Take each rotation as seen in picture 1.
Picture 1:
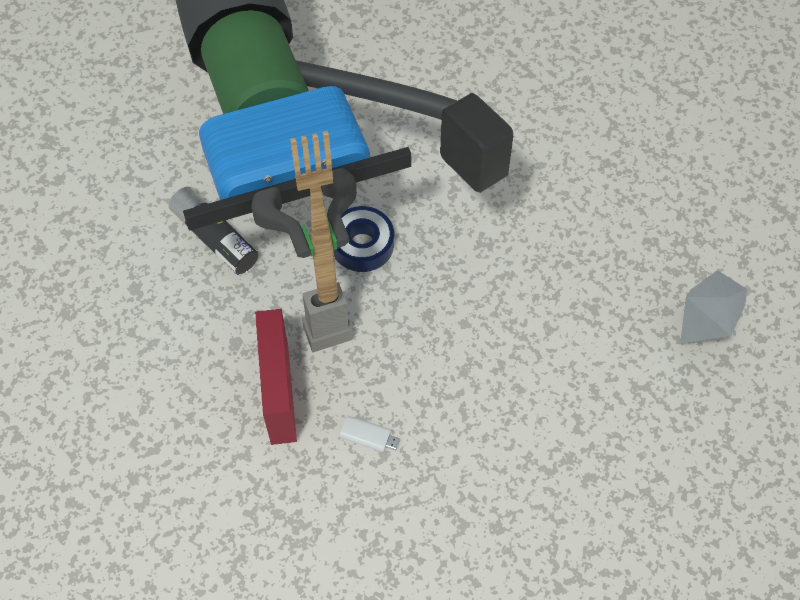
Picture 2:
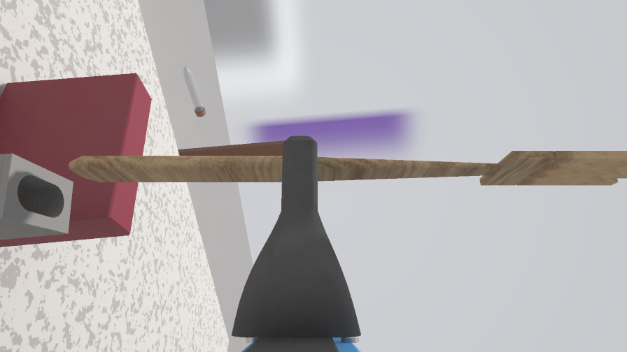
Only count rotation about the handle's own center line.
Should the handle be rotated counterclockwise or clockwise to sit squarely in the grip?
counterclockwise
